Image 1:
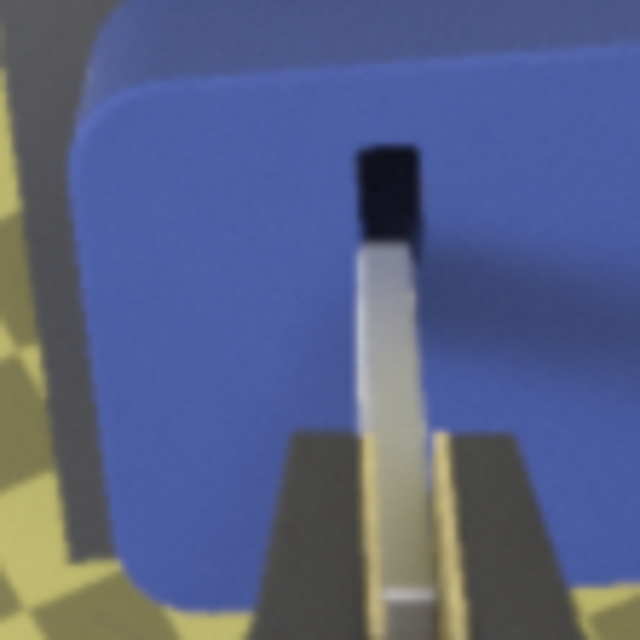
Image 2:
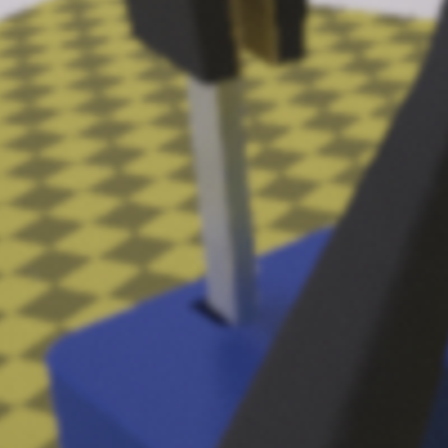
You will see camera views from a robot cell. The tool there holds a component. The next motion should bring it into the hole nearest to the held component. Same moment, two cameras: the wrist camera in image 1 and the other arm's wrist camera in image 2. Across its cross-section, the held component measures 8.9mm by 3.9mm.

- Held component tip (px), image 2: [235, 311]
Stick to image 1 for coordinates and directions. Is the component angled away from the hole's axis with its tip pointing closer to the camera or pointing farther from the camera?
Closer
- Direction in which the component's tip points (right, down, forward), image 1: [0.00, -0.50, 0.86]
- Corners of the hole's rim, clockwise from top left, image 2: [185, 304], [215, 292], [254, 316], [223, 329]
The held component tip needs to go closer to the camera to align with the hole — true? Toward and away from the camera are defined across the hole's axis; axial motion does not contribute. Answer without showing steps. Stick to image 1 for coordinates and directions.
Yes
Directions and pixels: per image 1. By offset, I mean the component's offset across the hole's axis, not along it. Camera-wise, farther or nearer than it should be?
Farther
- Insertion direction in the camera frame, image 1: [0.00, -0.47, 0.88]
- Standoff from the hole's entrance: 2.7 mm
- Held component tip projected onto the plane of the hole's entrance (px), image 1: [381, 283]
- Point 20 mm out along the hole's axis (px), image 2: [205, 185]
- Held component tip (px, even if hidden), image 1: [382, 295]
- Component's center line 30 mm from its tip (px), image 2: [217, 118]
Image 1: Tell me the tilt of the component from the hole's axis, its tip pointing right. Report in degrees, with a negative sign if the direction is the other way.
0
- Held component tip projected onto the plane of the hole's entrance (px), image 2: [236, 328]
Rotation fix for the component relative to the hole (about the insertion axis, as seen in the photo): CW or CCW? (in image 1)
CCW
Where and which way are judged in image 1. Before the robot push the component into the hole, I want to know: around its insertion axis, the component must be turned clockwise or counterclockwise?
Counterclockwise
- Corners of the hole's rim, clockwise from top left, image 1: [353, 146], [420, 141], [428, 266], [362, 271]
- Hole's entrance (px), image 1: [391, 207]
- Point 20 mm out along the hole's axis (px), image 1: [399, 303]
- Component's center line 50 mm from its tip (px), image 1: [403, 620]
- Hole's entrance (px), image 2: [219, 310]
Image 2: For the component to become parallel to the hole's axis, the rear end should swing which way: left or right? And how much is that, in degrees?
Left, 1°
